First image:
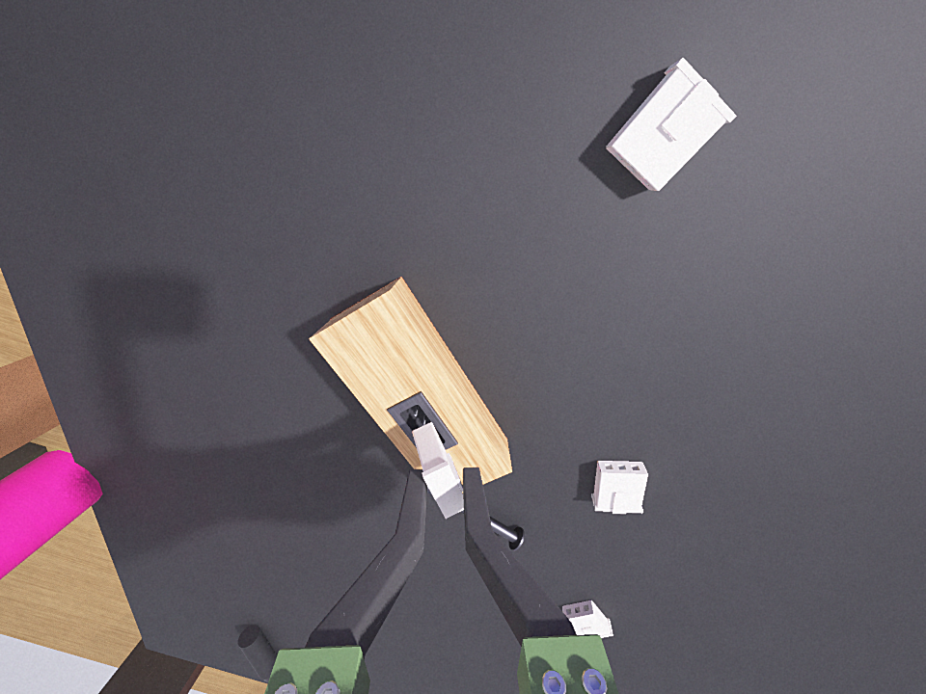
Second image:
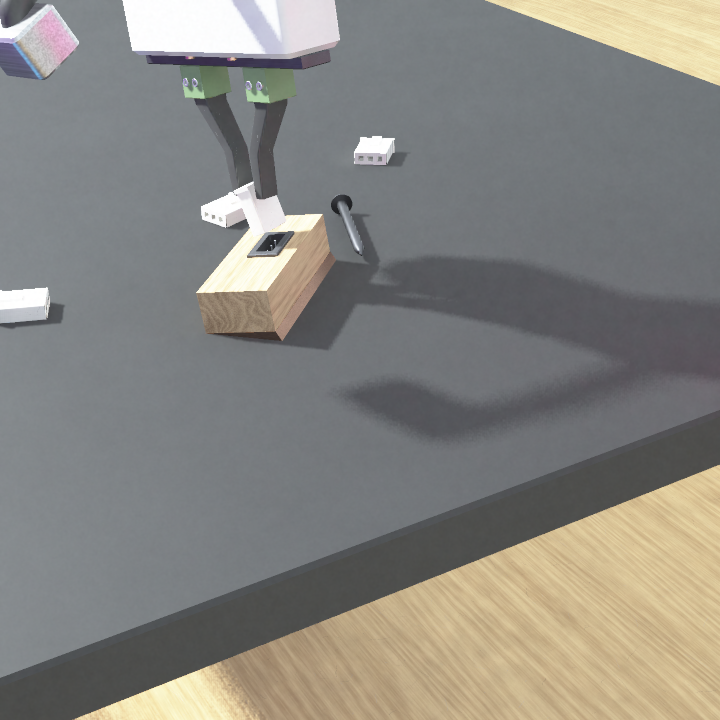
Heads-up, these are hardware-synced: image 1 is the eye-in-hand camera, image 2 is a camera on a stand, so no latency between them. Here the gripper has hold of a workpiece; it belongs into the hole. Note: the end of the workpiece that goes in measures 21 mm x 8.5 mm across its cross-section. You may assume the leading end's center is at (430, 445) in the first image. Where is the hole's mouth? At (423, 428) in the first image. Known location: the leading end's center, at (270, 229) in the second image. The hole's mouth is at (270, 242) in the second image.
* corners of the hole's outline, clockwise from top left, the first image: (398, 413), (417, 403), (446, 442), (427, 451)
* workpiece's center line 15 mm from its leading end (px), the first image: (439, 471)
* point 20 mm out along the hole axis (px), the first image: (416, 462)
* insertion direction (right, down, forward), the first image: [0.02, -0.39, 0.92]
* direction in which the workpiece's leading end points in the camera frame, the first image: [-0.29, -0.39, 0.87]
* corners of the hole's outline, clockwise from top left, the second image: (269, 234), (285, 233), (272, 250), (255, 251)
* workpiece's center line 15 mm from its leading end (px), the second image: (259, 202)
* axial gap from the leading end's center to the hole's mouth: 5 mm
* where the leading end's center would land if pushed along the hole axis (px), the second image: (272, 238)
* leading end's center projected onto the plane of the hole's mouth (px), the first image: (432, 437)

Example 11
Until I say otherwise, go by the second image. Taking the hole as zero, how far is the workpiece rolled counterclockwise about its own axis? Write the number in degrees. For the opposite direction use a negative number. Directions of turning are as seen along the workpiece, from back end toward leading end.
-12

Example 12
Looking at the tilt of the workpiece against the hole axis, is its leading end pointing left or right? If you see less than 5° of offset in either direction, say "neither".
right

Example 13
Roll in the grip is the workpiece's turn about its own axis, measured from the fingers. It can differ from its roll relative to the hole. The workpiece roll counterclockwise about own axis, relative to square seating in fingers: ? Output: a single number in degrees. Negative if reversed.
+18

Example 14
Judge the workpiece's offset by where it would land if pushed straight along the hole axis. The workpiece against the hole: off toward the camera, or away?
away

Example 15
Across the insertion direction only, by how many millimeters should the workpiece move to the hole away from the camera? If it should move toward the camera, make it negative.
-6 mm

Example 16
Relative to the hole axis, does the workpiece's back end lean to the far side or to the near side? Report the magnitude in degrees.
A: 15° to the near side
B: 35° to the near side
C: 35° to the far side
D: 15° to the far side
D
